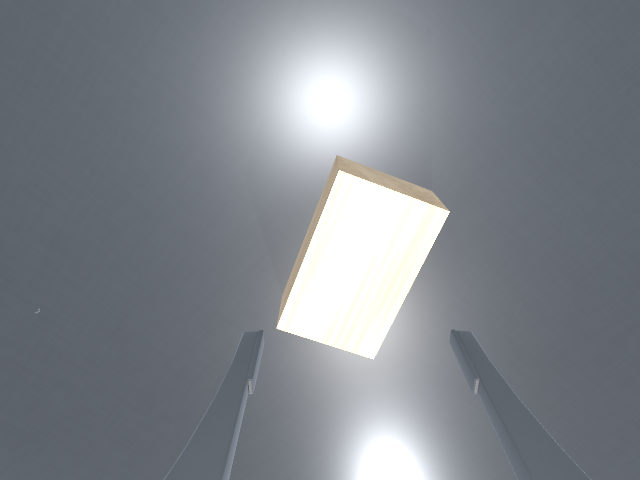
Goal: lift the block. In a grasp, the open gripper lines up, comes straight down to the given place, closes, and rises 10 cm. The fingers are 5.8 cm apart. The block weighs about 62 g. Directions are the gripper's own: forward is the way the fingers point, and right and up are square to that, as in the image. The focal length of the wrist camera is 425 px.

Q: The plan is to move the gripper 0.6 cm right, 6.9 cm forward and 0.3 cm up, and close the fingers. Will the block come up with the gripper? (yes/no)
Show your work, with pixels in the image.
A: Open fingertips: [295, 242] and [422, 242]
Their height above the table: 0.8 cm
Way in: clear.
The fingers overlap it by 2.2 cm from their tips.
Width at the pads: 5.1 cm
Once gripped, the pads press on it about 20° from head-on.
Weight: about 62 g
Center of mass: [355, 258], 0.6 cm horizontally from the middle of where it's gripped
The pads can hold that.
Answer: yes

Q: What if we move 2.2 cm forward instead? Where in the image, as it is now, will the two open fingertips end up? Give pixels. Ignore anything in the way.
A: [271, 300] and [433, 300]

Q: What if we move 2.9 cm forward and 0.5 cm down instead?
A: [274, 303] and [427, 303]

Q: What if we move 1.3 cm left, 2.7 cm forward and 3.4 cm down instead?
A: [245, 367] and [389, 367]

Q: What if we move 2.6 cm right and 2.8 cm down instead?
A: [345, 406] and [518, 406]
